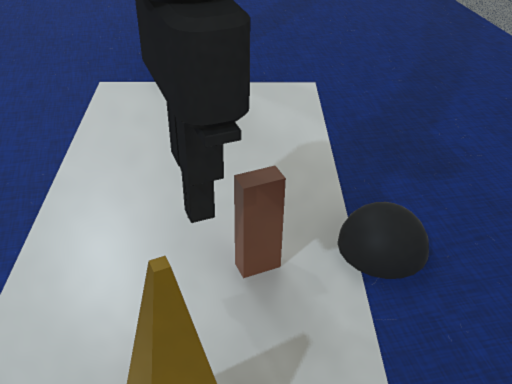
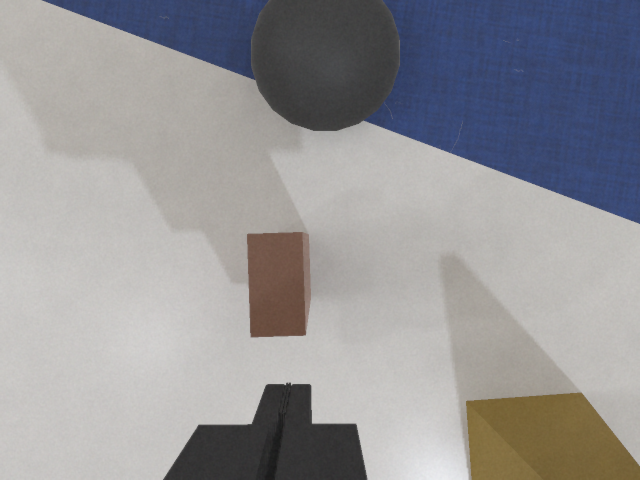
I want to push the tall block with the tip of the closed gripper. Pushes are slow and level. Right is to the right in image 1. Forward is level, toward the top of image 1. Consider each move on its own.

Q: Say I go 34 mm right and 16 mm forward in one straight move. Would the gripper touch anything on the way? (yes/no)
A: yes

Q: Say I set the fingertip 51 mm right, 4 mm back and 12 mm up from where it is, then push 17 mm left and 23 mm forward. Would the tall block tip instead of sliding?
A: Yes

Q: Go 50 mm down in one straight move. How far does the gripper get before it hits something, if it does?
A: All the way

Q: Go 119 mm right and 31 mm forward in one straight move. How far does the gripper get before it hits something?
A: About 19 mm
